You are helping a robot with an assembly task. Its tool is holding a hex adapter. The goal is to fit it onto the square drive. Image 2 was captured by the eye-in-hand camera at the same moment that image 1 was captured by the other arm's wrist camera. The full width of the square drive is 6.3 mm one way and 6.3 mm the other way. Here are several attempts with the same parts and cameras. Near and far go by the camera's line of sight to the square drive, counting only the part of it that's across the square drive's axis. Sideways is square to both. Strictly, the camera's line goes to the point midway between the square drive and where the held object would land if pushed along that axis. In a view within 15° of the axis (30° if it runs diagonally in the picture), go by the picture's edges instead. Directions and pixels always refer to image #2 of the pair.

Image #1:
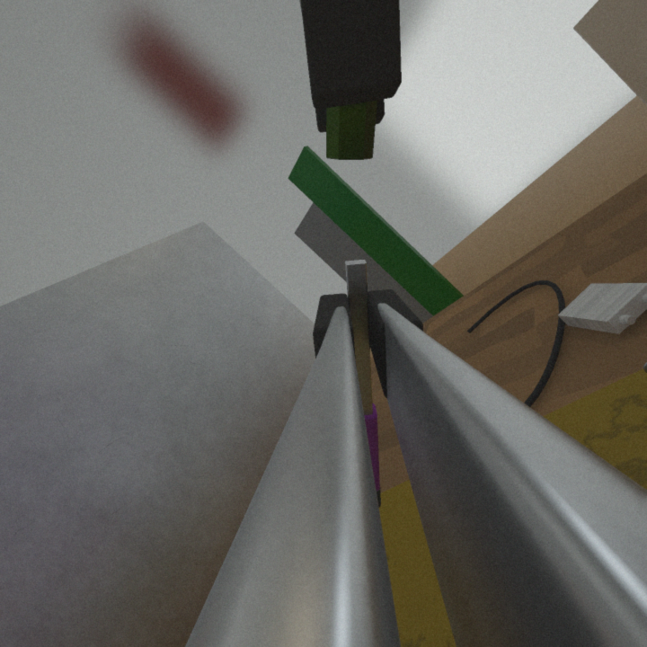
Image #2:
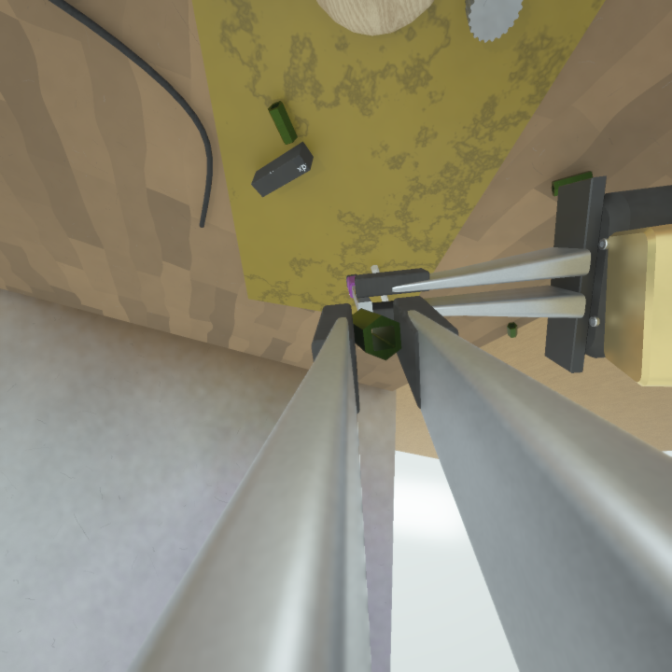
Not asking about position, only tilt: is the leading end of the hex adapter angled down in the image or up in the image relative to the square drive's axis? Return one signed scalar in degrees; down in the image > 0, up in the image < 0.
7
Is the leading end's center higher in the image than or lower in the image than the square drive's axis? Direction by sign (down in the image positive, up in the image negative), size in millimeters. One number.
0.3
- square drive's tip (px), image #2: (365, 308)
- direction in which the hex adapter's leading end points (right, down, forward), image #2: [-0.15, -0.17, 0.97]

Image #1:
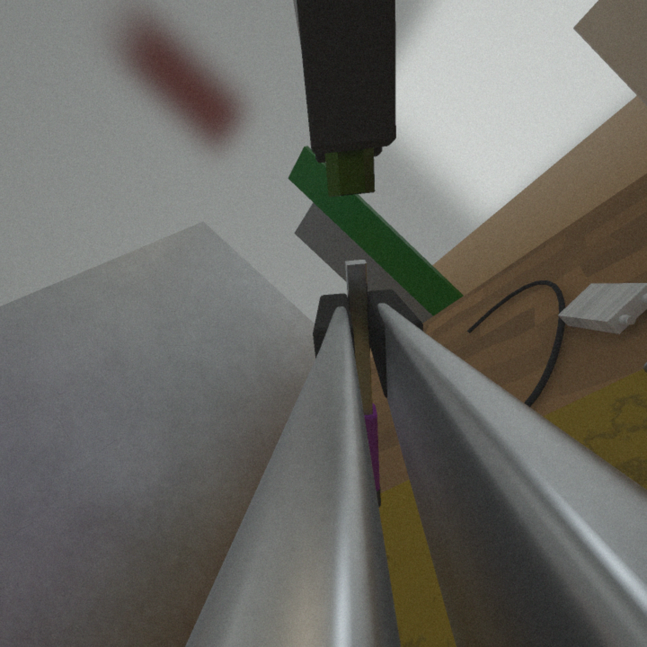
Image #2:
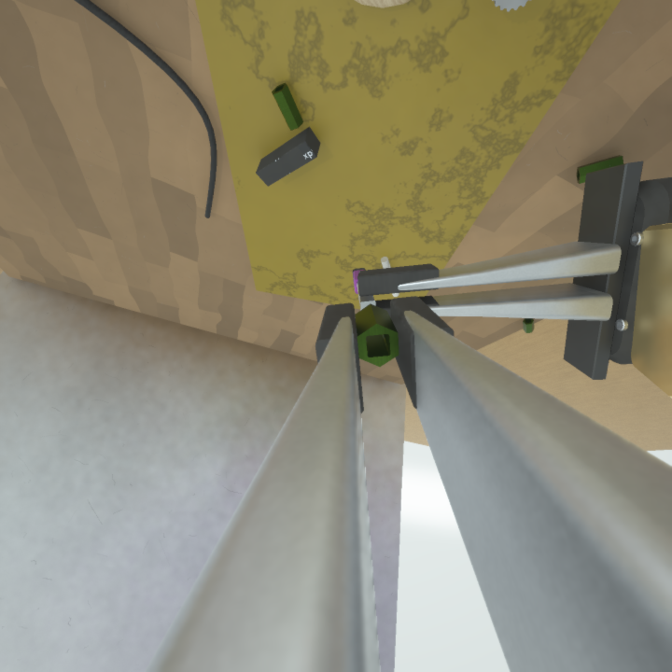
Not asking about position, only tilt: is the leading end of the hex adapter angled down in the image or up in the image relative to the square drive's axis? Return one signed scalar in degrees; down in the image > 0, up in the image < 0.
0
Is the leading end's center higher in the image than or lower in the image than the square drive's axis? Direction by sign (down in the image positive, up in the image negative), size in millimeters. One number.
0.0
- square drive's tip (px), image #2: (368, 308)
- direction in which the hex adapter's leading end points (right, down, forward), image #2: [0.04, -0.32, 0.95]

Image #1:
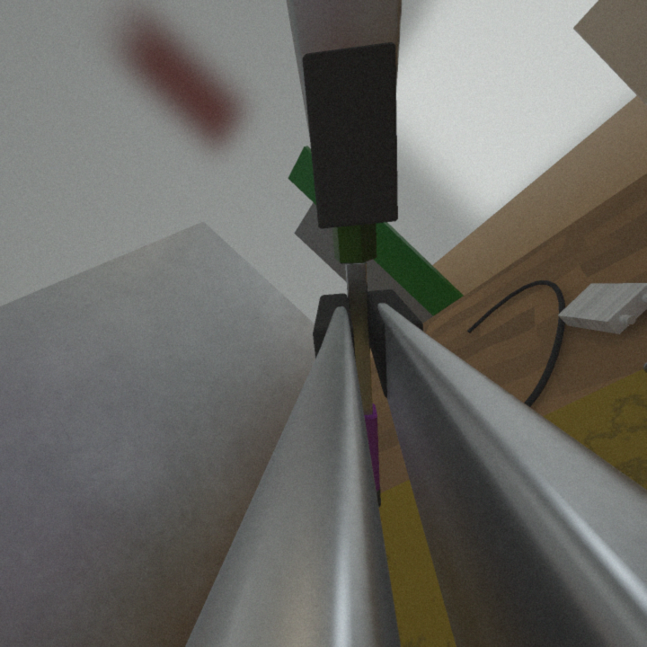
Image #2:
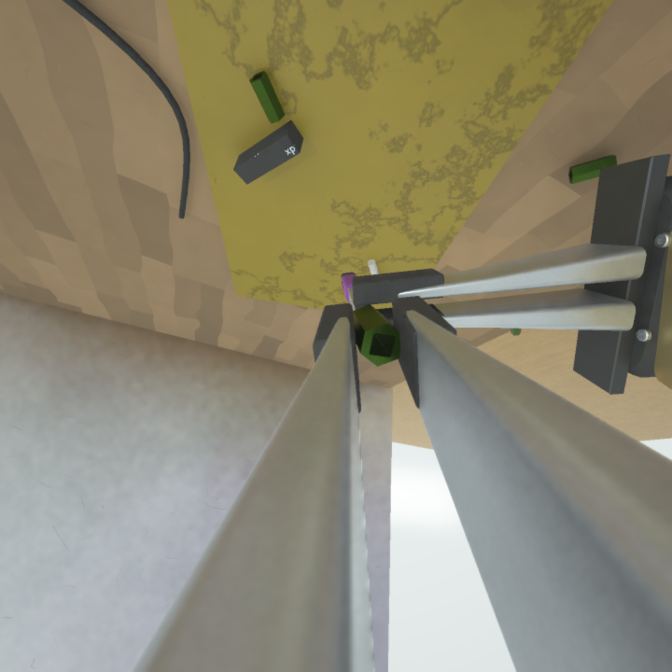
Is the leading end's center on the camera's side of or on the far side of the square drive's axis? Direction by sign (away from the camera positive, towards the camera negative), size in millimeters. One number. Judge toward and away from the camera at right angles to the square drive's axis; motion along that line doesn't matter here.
0.0
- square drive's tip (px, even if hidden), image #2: (365, 321)
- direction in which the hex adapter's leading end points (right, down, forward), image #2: [-0.09, -0.31, 0.95]

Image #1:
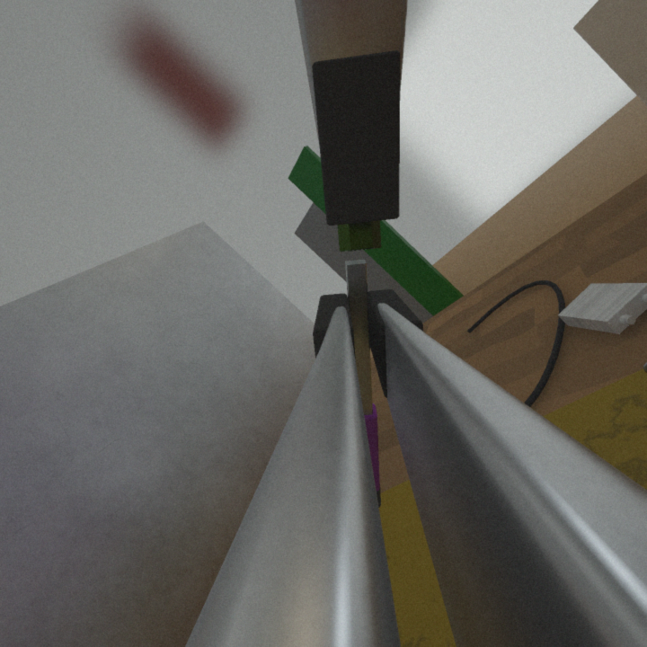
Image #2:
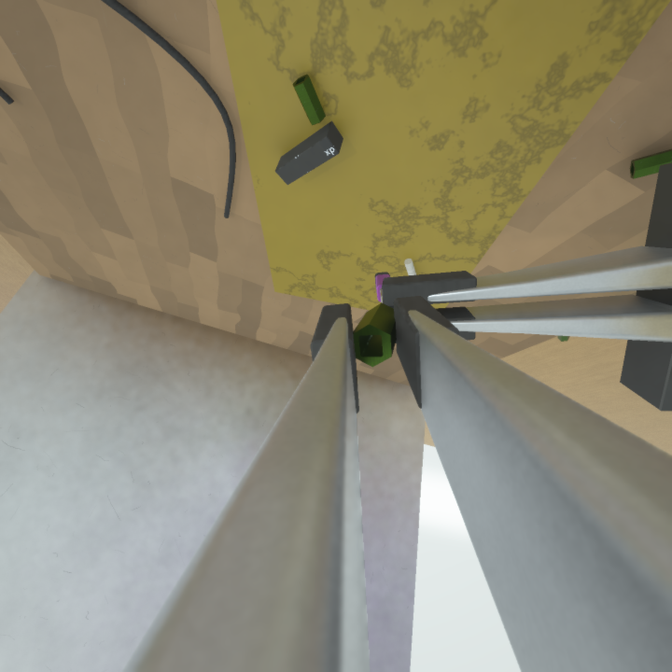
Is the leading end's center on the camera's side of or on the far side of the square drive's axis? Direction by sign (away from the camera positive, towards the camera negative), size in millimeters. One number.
-2.6
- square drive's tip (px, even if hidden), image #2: (393, 322)
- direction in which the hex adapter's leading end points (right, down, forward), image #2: [0.27, -0.34, 0.90]

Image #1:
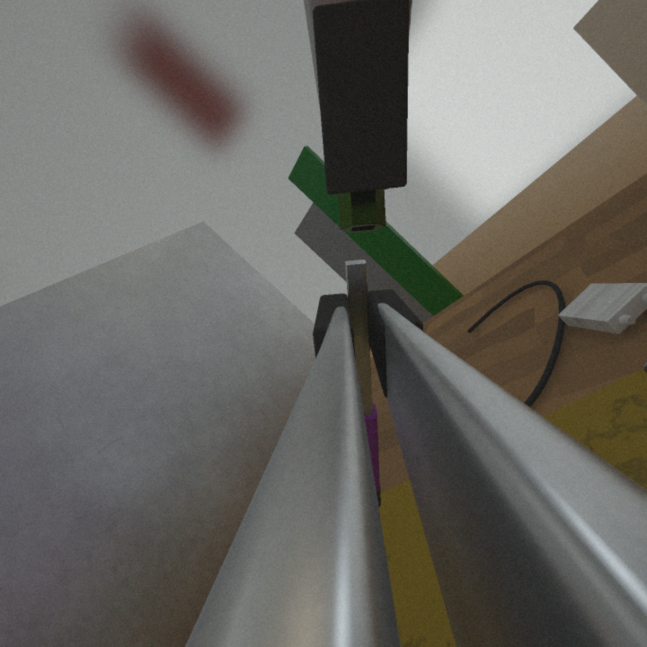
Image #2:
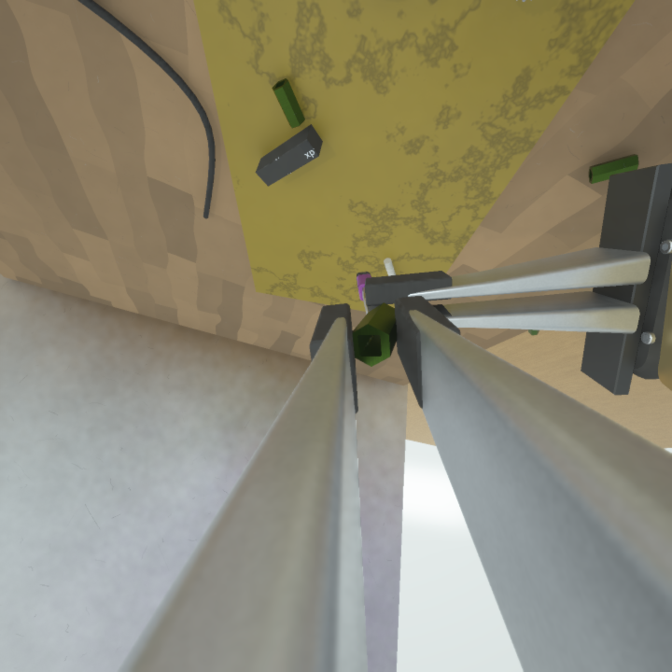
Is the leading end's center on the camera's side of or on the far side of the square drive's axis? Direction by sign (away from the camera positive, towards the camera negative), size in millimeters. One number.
-2.0
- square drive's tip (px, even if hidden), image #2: (376, 320)
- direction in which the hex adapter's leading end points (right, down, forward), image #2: [0.31, -0.33, 0.89]

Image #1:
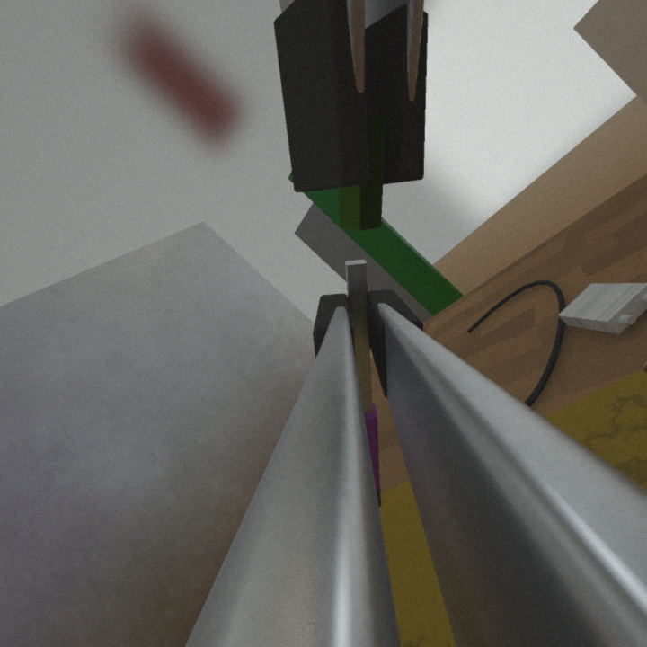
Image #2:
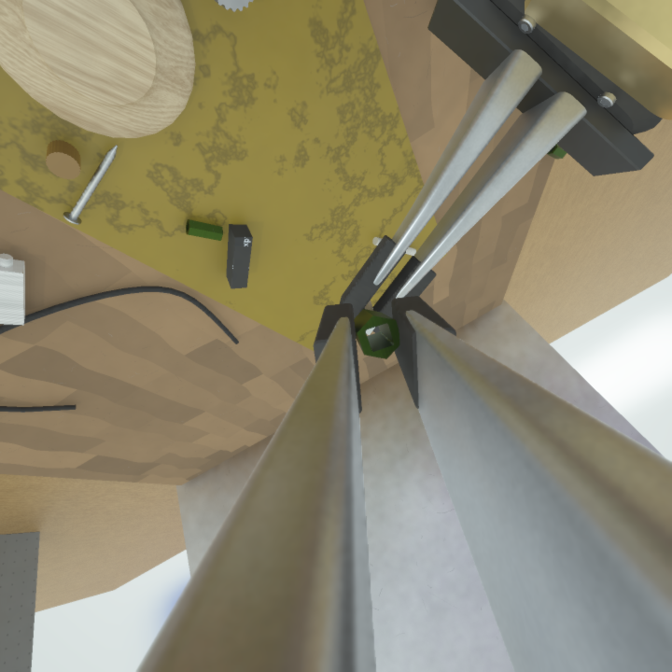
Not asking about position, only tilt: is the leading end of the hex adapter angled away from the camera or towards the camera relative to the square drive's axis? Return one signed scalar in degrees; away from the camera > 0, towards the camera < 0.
8
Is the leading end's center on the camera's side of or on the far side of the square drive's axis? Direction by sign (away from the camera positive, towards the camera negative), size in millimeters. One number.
-3.1
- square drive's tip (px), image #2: (367, 325)
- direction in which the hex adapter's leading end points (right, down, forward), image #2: [-0.02, -0.16, 0.99]
